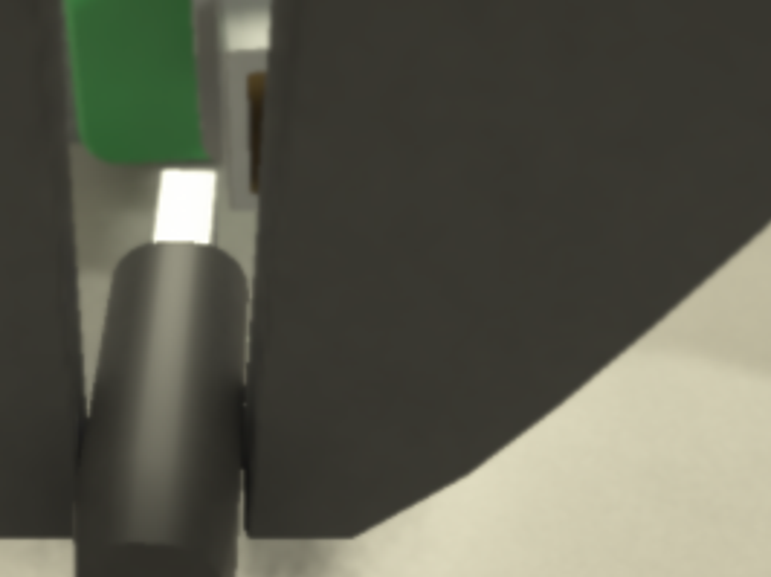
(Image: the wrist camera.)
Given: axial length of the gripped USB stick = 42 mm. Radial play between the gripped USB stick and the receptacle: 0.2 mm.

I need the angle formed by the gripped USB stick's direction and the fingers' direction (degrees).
76°

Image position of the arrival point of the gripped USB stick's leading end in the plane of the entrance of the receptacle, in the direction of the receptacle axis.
[181, 126]

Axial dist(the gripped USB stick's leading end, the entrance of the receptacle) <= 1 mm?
no

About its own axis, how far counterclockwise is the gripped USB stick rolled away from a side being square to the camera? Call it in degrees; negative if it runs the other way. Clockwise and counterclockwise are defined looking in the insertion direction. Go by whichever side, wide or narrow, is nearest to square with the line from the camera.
5

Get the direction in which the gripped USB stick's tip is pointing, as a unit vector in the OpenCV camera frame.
[0.07, -0.63, 0.77]

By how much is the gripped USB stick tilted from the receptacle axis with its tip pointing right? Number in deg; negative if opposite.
5

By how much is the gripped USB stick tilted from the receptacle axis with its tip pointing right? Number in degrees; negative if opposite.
5

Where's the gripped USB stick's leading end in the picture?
[188, 236]

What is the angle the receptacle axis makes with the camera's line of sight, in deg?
29°

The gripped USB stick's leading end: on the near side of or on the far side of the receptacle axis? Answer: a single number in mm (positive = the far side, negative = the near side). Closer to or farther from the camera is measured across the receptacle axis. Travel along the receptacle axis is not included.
-2

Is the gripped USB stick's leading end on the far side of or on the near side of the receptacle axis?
near side

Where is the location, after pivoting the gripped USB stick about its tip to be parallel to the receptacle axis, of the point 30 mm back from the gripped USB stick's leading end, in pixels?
[205, 488]

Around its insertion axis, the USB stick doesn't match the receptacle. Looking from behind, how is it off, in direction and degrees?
Clockwise by 3°

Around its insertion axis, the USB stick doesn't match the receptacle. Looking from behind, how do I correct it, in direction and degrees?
Counter-clockwise by 3°

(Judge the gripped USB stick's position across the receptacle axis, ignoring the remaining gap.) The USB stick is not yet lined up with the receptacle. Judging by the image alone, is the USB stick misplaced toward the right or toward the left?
Toward the left

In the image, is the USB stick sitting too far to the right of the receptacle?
No

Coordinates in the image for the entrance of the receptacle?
[275, 133]

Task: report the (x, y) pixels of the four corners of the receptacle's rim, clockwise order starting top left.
[246, 72], [302, 68], [302, 191], [249, 195]
